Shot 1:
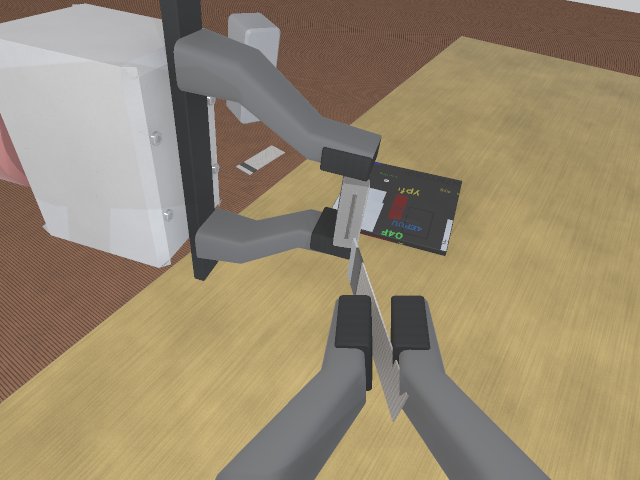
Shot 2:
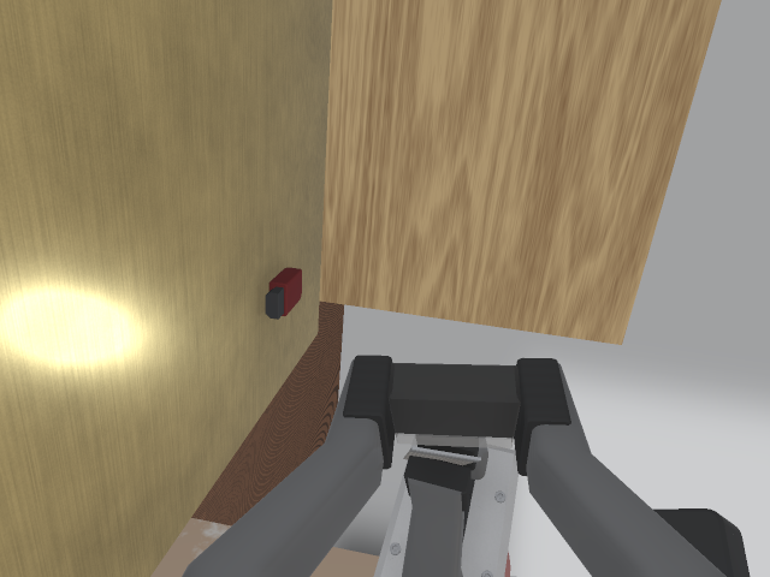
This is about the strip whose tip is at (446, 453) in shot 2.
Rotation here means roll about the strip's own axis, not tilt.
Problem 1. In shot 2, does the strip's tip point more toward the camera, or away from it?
toward

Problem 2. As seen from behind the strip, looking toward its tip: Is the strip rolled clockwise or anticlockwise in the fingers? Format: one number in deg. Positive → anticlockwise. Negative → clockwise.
-10

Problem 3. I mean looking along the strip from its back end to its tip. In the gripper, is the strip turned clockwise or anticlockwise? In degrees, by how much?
10° clockwise

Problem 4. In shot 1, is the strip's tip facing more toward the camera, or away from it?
away
